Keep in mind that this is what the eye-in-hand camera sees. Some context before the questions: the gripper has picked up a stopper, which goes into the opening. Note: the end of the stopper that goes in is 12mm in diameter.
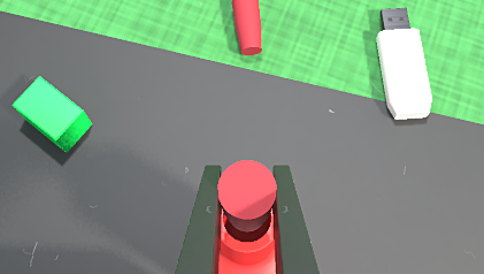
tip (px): (247, 212)
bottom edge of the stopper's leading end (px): (247, 231)
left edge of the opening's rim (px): (222, 217)
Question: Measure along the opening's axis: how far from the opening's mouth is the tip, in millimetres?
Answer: Can't tell exactly from nearly end-on: roughly 0 to 19 mm. A look from the side would settle it.
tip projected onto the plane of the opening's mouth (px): (247, 216)
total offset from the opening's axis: 0.2 mm
